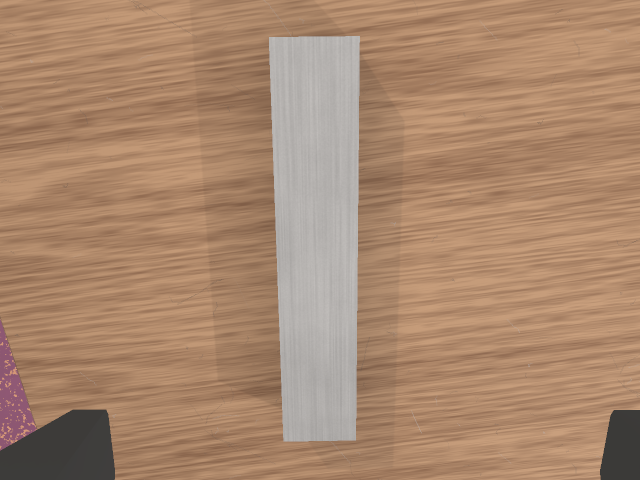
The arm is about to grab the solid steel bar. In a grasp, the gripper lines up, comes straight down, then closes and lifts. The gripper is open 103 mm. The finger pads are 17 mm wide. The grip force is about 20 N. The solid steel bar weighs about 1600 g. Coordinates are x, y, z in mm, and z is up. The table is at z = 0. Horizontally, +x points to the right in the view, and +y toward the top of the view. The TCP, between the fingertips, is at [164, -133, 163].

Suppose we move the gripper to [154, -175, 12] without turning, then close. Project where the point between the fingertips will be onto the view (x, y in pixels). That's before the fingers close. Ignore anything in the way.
[312, 321]

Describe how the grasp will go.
It swings in the fingers, since they grip too far from its center of mass.
